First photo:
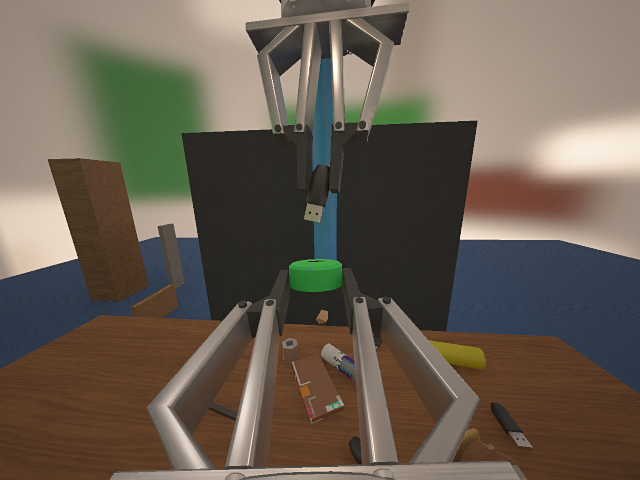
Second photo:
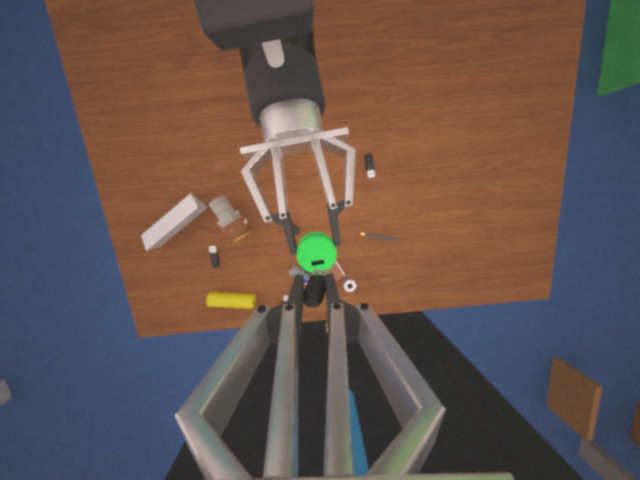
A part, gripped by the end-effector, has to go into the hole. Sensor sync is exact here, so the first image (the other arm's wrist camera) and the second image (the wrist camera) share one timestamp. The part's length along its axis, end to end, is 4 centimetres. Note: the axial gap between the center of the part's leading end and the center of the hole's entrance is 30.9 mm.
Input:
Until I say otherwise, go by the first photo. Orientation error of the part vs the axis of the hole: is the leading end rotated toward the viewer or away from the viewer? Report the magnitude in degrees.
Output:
1° away

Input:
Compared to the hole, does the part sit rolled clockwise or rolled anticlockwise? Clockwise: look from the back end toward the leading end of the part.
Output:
Clockwise

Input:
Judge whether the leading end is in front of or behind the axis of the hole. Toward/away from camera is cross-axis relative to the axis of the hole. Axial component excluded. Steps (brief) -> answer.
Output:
The first photo: leading end at (312, 221), hole at (316, 261)
The second photo: leading end at (320, 271), hole at (317, 262)
Let g be the gap along the axis, d the offset away from the first photo's camera, and s the offset to the right in the first photo
s ≈ -2.1 mm
In the first photo it looks 29.4 mm out along the axis: 0.99 g + 0.16 d = 29.4
In the second photo it looks 7.7 mm out along the axis: 0.46 g + 0.88 d + 0.08 s = 7.7
Solving: g = 30.9 mm, d = -7.2 mm
Answer: In front

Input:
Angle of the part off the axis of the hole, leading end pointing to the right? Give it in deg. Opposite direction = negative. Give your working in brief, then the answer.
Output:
Leading end at (312, 221)
30 mm back along its center line: (320, 180)
If it were straight, that would be at (310, 179)
The difference has a component of 9.9 px to the right
At about 1.38 px/mm, that's 9.9 / 1.38 = 7.2 mm
Its back end leans asin(7.2 / 30) = 14° that way, so its leading end points to the left
Answer: -14
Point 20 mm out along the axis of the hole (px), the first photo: (315, 235)
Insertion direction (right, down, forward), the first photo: [0.03, 1.00, 0.06]
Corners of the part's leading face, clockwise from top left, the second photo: (313, 268), (327, 269), (328, 274), (313, 273)
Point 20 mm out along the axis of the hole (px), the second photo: (319, 272)
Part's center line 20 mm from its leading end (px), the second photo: (316, 285)
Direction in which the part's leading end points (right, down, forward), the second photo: [0.16, -0.39, 0.90]
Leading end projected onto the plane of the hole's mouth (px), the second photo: (318, 255)
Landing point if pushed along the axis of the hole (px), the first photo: (313, 262)
